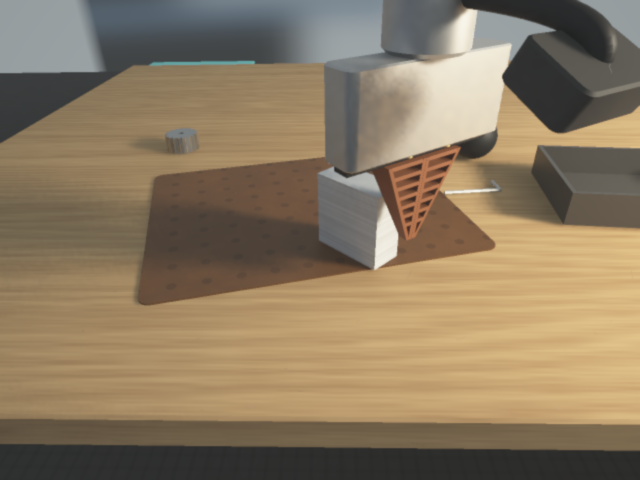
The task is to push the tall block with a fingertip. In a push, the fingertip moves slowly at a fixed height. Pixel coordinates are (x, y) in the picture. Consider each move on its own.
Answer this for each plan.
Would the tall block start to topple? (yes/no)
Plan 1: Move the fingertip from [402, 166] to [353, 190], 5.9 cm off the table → yes
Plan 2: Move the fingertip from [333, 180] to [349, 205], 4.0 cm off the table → no
